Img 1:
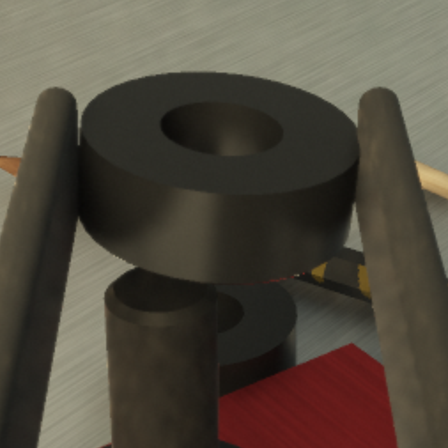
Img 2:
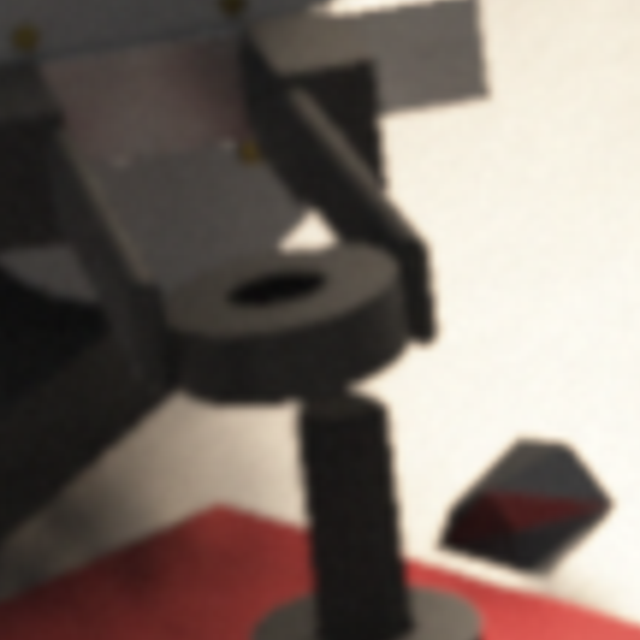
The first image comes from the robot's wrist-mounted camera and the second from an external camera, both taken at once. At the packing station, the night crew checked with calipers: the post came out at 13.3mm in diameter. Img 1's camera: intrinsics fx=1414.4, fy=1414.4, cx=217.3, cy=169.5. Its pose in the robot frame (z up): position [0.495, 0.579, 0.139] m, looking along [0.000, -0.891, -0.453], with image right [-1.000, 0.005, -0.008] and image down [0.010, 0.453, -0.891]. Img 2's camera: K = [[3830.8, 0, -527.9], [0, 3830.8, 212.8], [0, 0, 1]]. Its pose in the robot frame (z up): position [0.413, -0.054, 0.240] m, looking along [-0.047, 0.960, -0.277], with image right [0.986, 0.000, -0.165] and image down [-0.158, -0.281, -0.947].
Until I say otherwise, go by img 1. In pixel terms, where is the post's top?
(160, 287)
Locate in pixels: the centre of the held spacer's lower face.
(214, 213)
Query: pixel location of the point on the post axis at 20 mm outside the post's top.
(155, 131)
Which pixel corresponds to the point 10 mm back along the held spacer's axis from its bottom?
(221, 135)
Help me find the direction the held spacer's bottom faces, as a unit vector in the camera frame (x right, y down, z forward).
[-0.08, 0.89, 0.45]
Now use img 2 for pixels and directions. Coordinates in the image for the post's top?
(341, 404)
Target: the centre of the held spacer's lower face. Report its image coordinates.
(293, 363)
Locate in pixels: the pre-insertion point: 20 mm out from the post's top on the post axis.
(325, 266)
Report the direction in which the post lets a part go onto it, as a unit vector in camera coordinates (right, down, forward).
[0.17, 0.95, 0.28]
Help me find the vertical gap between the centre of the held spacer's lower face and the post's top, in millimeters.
8.0 mm
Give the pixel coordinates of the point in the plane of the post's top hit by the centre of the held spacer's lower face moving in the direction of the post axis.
(299, 419)
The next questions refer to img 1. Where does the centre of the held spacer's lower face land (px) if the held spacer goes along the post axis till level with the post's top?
(214, 273)
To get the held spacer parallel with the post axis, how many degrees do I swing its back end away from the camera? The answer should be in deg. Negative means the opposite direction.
0
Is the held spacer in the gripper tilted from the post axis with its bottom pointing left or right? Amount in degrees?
Left, 5°
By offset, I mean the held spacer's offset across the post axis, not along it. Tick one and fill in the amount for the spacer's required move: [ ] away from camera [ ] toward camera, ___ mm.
Toward camera, 2.8 mm
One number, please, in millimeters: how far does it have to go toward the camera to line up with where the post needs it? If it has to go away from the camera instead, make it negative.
+2.8 mm
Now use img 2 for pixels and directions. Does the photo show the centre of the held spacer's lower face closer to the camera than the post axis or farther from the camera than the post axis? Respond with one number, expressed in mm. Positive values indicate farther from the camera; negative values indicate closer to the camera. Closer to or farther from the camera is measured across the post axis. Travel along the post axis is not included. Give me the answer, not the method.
-4.0
